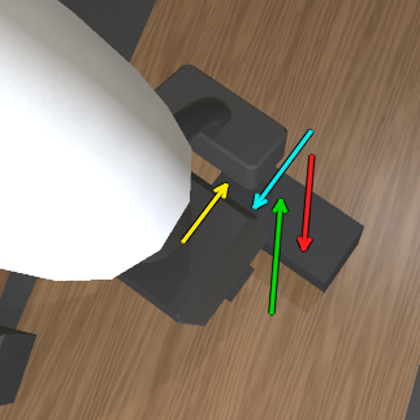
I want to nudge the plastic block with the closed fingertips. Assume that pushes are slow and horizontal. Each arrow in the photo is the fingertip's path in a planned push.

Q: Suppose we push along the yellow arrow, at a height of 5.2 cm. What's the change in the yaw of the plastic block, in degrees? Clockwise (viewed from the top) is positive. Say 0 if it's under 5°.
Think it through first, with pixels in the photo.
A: The push goes from (183, 241) to (226, 185).
In the photo, it goes mostly up.
The center of mass is at (285, 222). Projected to the push's height, it's at (283, 216).
The push's line passes left of the center of mass.
Pushing up, left of the center of mass, turns it clockwise.
Answer: 21
